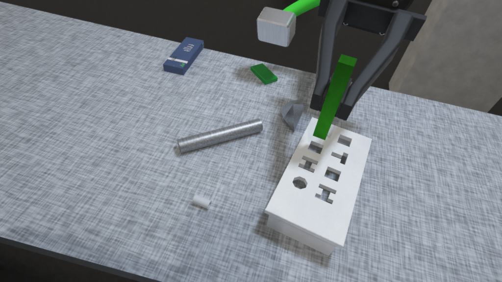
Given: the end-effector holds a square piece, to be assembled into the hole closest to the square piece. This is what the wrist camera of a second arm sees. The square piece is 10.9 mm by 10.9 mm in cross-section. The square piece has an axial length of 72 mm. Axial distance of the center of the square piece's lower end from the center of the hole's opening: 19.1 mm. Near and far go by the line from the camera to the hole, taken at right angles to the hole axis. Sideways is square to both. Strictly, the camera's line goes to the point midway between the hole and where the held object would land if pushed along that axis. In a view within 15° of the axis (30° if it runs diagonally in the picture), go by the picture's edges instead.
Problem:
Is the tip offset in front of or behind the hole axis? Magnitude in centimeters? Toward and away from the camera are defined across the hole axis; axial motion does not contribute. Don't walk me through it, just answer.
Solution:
0.1 cm in front
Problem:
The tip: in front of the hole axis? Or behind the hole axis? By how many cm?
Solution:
0.1 cm in front
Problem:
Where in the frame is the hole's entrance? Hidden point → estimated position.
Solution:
(315, 147)
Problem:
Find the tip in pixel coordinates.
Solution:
(320, 133)
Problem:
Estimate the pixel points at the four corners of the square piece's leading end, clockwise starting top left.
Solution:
(316, 127), (328, 132), (325, 140), (312, 135)
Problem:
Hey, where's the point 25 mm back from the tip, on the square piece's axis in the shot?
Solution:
(328, 112)
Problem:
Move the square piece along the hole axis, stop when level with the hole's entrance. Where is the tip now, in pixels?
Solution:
(315, 148)
